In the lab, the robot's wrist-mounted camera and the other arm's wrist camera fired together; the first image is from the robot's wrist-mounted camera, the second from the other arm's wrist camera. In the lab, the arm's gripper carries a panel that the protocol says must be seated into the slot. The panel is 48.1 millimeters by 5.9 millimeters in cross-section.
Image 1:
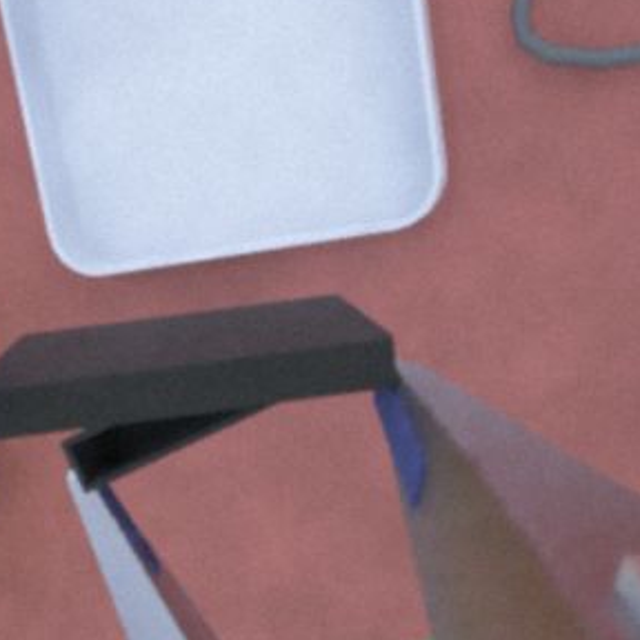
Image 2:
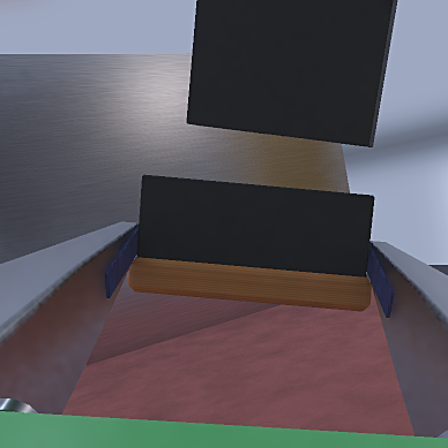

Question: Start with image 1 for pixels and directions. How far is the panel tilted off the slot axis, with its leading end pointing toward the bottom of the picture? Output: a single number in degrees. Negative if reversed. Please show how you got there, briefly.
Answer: Leading end at (183, 333)
30 mm back along its center line: (182, 368)
If it were straight, that would be at (157, 338)
The difference has a component of 29.9 px toward the bottom of the picture
At about 8.11 px/mm, that's 29.9 / 8.11 = 3.7 mm
Its rear end leans asin(3.7 / 30) = 7° that way, so its leading end points toward the top of the picture
Answer: -7

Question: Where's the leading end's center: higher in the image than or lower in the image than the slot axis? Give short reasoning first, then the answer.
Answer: Leading end at (183, 333), slot at (208, 403)
Gap along the axis ≈ 14.1 mm
Pushed straight in, it lands at (192, 331)
Its miss has a component of 72.5 px toward the top of the picture
Scale that way ≈ 5.99 px/mm
Offset = 72.5 / 5.99 = 12.1 mm
Answer: Higher

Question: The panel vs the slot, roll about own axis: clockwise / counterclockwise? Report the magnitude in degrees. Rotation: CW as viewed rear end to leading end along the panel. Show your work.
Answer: Across its leading end, its midline runs from (26, 353) to (339, 312)
Matched to the slot, that would run from (43, 401) to (325, 263)
So it's rolled about 19° clockwise
Answer: 19° clockwise

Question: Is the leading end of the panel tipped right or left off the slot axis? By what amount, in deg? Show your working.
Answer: Leading end at (183, 333)
30 mm back along its center line: (182, 368)
If it were straight, that would be at (157, 338)
The difference has a component of 24.8 px right
At about 8.06 px/mm, that's 24.8 / 8.06 = 3.1 mm
Its rear end leans asin(3.1 / 30) = 6° that way, so its leading end points left
Answer: 6° left

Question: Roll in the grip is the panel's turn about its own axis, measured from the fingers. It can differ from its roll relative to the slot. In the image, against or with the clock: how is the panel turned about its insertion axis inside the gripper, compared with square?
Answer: against the clock

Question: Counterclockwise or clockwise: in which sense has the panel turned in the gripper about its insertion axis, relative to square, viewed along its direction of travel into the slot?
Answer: Counterclockwise
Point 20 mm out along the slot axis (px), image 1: (197, 416)
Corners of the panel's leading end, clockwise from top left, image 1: (23, 334), (337, 293), (340, 331), (29, 372)
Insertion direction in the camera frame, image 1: [0.04, -0.11, 0.99]
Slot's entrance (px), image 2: (259, 186)
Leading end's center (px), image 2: (276, 135)
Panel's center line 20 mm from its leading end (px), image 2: (287, 51)
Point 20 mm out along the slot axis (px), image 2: (266, 98)
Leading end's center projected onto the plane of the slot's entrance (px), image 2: (271, 191)
